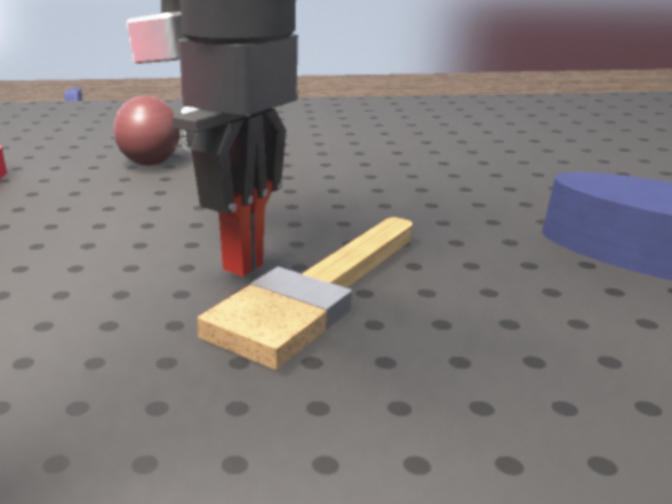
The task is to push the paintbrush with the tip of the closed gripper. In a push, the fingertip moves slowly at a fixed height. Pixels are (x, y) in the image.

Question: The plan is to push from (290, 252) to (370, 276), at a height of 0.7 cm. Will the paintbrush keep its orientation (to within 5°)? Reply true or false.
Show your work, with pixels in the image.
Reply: In the image, it goes mostly right.
The center of mass is at (313, 288).
The push's line passes above the center of mass.
Pushing right, above the center of mass, turns it clockwise.
Answer: false
